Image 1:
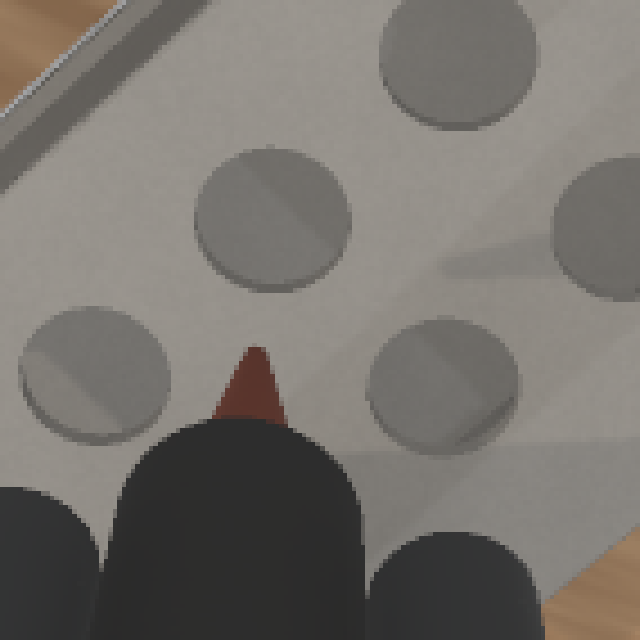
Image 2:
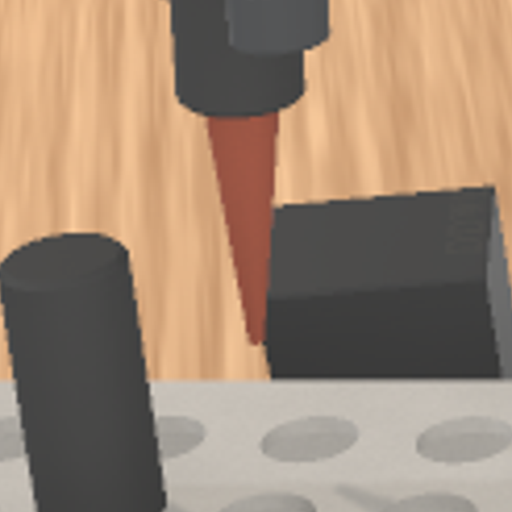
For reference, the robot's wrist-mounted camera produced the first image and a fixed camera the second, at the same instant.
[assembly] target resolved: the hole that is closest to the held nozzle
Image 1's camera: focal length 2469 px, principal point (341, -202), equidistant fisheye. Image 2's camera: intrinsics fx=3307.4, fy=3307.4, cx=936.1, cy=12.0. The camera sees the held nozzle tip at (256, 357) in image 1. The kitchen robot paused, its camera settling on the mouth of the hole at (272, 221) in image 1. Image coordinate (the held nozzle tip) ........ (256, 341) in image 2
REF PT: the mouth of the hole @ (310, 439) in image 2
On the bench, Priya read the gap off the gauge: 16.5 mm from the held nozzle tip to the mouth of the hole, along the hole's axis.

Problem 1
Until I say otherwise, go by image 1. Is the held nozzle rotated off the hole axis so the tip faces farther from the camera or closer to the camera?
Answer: farther
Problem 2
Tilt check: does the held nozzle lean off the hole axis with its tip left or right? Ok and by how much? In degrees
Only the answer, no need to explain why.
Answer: 0°
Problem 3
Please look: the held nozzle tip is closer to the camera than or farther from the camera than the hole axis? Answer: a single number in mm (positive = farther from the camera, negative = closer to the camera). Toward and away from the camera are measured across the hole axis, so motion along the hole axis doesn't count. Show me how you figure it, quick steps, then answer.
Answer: Image 1: tip at (256, 357), hole at (272, 221)
Image 2: tip at (256, 341), hole at (310, 439)
Let g be the gap along the axis, d the offset away from image 1's camera, and s the offset to the right in image 1
s ≈ -0.3 mm
In image 1 it looks 11.1 mm out along the axis: 0.35 g + 0.94 d = 11.1
In image 2 it looks 14.0 mm out along the axis: 0.89 g - 0.16 d - 0.42 s = 14.0
Solving: g = 16.6 mm, d = 5.6 mm
So: 5.6
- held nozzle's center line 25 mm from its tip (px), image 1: (244, 473)
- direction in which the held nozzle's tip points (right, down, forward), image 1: [0.00, -0.11, 0.99]
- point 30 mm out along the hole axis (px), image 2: (283, 239)
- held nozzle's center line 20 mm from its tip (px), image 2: (247, 202)
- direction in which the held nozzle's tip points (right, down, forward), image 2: [-0.01, 0.95, 0.31]
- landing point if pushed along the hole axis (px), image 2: (271, 451)
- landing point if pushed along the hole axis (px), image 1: (263, 281)
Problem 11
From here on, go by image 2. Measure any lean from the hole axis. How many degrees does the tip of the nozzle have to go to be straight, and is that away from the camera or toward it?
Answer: 2°, away from the camera
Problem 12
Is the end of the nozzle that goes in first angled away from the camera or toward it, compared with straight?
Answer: toward
